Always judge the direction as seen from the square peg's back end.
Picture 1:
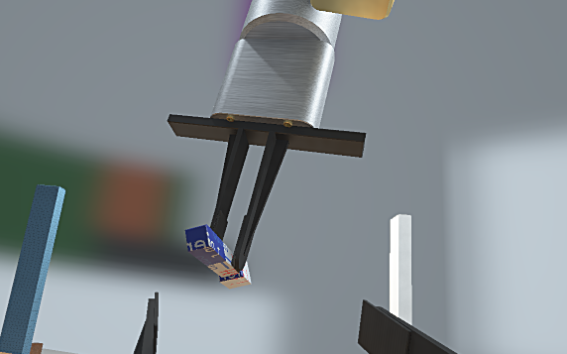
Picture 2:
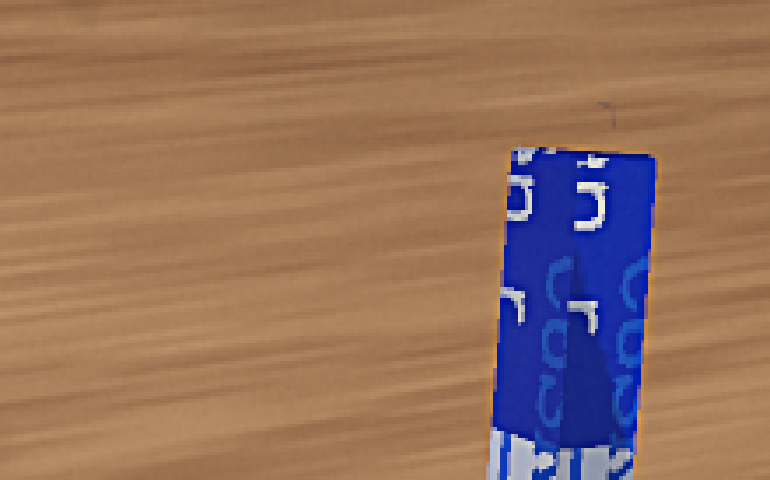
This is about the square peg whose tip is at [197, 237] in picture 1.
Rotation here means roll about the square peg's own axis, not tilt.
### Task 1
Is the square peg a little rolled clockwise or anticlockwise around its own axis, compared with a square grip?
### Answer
clockwise
